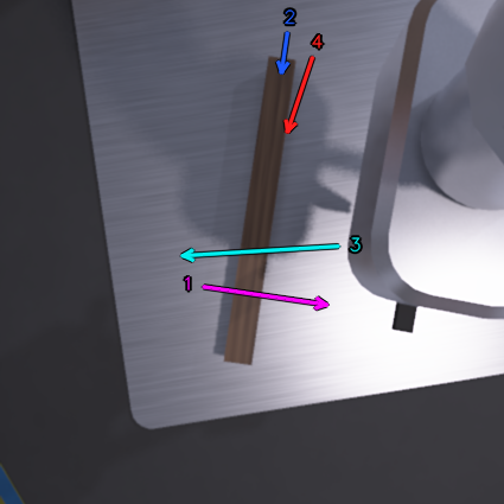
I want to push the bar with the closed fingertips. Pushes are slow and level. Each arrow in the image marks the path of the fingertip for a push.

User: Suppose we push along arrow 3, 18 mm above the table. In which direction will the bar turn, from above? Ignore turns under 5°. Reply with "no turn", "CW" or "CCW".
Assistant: CW
